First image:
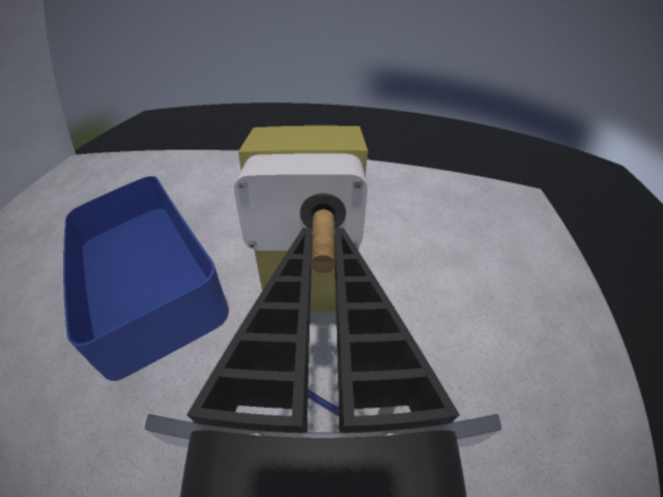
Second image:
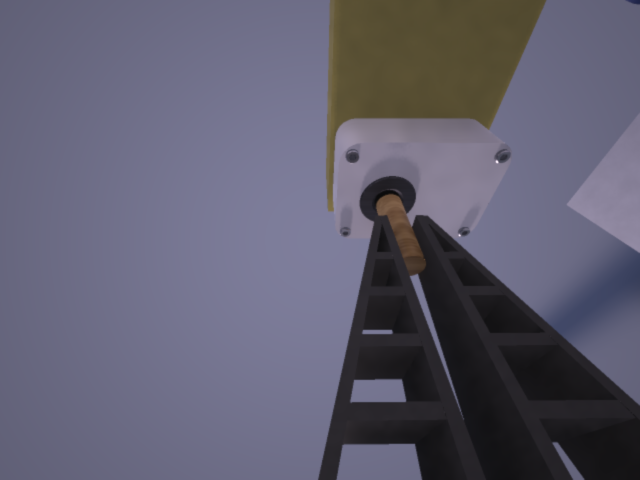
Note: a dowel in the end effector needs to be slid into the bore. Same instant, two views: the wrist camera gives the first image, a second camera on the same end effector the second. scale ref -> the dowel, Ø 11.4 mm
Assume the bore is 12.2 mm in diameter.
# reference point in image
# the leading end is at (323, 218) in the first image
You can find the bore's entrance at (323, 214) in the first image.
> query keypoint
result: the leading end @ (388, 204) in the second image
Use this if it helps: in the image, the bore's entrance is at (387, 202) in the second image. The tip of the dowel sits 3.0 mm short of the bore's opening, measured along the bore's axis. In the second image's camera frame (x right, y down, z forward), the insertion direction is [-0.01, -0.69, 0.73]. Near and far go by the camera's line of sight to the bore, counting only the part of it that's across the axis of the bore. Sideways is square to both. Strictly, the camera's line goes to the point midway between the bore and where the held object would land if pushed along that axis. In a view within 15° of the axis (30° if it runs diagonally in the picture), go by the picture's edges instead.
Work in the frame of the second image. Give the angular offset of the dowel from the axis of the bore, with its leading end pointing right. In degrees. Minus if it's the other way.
0
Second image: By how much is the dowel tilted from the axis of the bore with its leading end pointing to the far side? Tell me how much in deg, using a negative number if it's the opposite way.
0
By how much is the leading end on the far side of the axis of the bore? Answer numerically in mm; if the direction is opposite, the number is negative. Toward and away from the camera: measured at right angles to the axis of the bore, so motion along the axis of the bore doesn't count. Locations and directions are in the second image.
-0.7
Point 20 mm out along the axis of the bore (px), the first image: (322, 236)
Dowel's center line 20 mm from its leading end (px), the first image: (323, 240)
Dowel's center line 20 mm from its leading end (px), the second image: (398, 233)
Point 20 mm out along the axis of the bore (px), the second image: (397, 230)
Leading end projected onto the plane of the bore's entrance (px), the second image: (387, 201)
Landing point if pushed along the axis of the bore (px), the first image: (323, 215)
